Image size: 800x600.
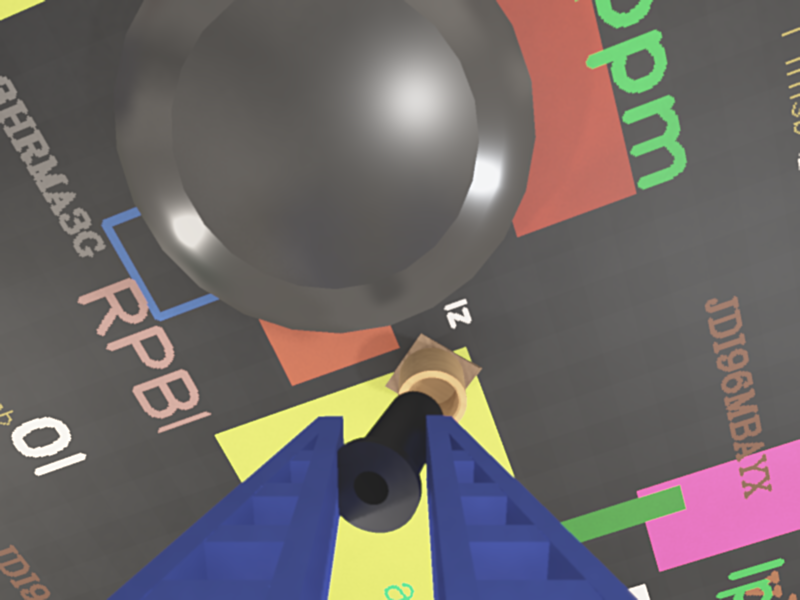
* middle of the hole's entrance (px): (432,402)
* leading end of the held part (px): (415,418)
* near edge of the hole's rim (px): (432,378)
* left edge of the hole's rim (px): (405,402)
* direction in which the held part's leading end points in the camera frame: [0.27, -0.22, 0.94]
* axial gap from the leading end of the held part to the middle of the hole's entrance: 0.0186 m
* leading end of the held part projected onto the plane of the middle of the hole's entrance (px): (416,377)
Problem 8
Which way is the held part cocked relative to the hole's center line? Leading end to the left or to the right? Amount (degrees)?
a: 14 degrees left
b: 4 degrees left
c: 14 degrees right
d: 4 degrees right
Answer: c
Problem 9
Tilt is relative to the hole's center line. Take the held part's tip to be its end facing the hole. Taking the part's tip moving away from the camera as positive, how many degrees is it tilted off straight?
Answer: 6°
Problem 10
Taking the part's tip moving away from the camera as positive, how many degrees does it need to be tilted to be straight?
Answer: -6°
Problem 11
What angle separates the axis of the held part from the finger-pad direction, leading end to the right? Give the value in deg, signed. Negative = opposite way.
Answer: +16
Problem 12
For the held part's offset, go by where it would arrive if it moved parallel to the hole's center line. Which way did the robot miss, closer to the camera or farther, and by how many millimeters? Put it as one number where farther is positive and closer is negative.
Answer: -6.5 mm
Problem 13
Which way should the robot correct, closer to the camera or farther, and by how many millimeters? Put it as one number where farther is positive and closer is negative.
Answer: +6.5 mm
